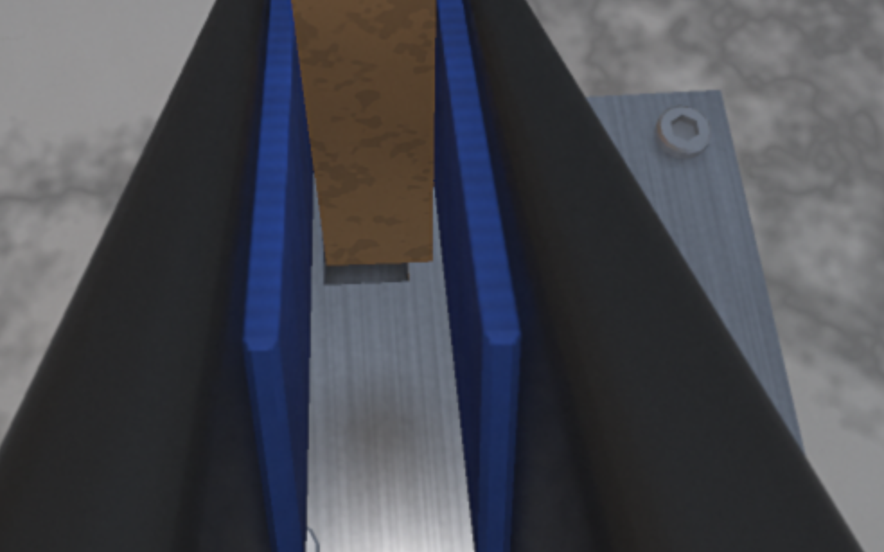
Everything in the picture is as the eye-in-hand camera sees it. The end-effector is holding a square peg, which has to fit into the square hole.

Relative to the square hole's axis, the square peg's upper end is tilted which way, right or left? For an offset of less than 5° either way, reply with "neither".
neither
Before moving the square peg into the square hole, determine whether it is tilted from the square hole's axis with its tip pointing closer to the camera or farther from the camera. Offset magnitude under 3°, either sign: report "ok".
Closer
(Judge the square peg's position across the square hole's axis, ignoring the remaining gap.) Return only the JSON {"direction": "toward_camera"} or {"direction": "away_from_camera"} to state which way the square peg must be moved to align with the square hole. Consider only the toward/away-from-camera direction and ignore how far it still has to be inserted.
{"direction": "away_from_camera"}
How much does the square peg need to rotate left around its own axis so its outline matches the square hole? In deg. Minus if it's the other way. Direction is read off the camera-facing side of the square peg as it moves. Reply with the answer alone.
-1
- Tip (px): [377, 217]
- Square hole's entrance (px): [364, 242]
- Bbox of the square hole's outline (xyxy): [321, 202, 408, 284]
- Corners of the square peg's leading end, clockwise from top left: [325, 176], [425, 172], [432, 261], [326, 265]
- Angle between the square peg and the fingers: 72°
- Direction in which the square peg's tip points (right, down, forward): [0.10, 0.62, 0.78]
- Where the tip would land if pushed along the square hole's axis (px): [379, 351]
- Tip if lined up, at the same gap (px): [356, 80]
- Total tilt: 9°
